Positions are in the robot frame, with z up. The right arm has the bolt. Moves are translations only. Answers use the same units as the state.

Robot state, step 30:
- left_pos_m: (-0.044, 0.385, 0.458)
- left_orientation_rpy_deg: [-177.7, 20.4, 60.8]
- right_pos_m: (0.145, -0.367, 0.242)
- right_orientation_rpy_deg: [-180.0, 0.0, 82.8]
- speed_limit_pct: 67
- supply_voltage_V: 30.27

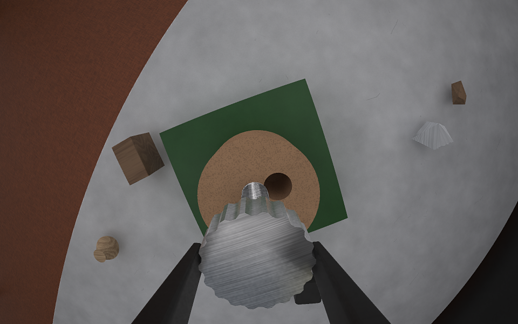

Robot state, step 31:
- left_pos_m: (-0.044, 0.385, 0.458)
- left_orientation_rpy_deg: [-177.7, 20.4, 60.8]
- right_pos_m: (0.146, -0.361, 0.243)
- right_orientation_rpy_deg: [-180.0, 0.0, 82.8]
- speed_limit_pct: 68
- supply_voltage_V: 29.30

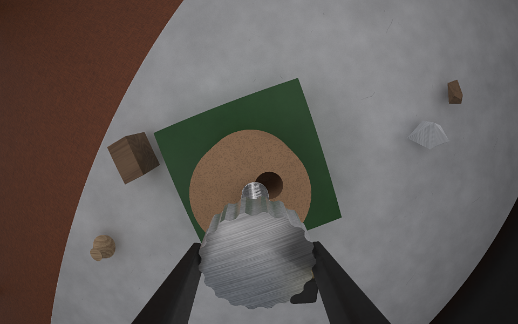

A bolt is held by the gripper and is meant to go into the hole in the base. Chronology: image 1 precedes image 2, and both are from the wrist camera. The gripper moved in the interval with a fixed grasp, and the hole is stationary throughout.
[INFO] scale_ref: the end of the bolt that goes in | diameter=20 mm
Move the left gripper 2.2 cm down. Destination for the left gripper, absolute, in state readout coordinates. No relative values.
(-0.044, 0.385, 0.436)

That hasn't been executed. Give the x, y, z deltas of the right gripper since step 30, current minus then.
(0.001, 0.006, 0.001)
